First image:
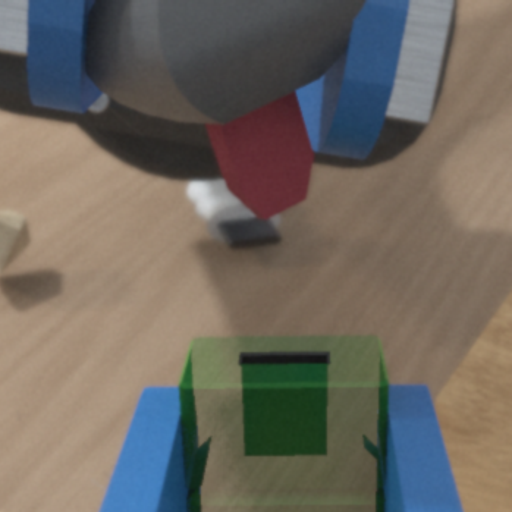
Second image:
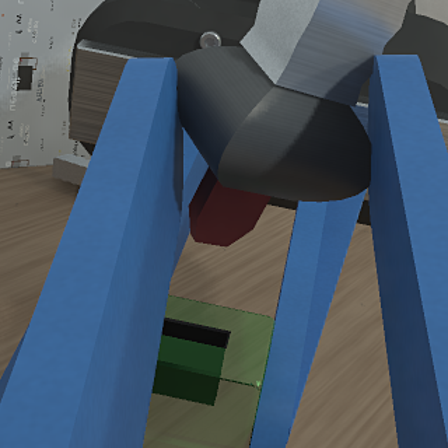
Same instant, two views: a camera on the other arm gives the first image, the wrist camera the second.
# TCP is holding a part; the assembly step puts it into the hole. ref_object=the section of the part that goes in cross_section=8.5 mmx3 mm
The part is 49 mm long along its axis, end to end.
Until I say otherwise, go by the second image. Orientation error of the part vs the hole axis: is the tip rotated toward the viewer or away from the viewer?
toward
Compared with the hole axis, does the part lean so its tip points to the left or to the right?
left
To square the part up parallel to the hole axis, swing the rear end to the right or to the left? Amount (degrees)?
16.8° left
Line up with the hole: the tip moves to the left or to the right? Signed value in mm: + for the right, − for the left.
0
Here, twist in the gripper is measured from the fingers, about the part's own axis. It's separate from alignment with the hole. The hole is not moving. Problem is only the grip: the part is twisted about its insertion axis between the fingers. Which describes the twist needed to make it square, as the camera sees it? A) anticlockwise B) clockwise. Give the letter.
B
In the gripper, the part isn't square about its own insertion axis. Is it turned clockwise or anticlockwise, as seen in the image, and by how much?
anticlockwise, 28.2°
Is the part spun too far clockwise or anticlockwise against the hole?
anticlockwise
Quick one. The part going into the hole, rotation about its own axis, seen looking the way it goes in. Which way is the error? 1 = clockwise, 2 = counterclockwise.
2
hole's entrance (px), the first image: [284, 357]
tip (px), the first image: [282, 208]
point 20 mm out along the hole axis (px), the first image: [281, 157]
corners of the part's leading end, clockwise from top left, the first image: [257, 218], [297, 197], [306, 199], [266, 220]
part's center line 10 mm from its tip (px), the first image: [250, 106]
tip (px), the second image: [208, 240]
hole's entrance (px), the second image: [194, 332]
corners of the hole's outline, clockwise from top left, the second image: [164, 318], [228, 332], [224, 346], [159, 332]
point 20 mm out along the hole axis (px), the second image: [214, 206]
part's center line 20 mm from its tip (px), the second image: [279, 108]
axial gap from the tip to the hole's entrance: 15 mm
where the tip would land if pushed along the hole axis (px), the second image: [193, 334]
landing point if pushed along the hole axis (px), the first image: [284, 356]
